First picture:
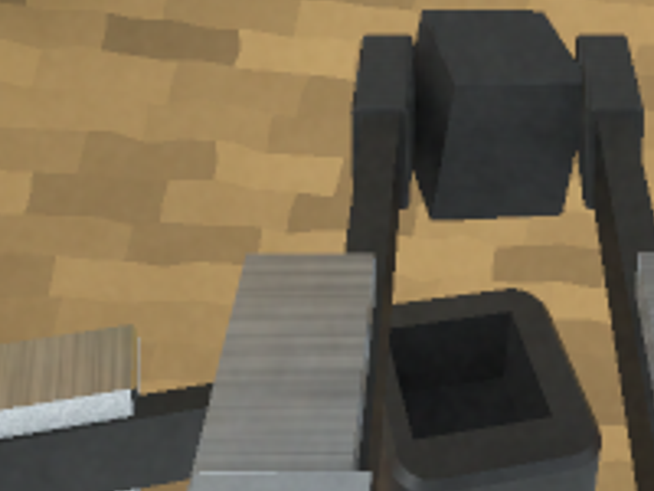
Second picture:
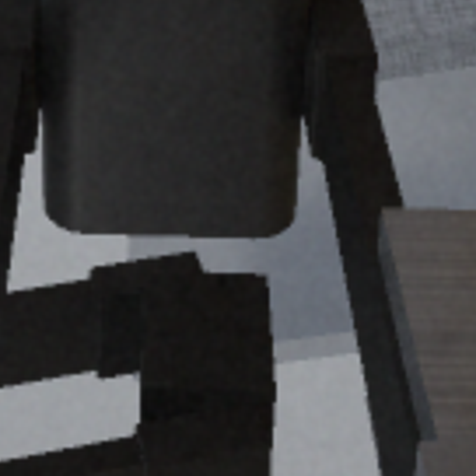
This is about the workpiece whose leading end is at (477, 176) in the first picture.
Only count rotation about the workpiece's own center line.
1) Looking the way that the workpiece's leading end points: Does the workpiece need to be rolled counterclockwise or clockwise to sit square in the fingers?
clockwise
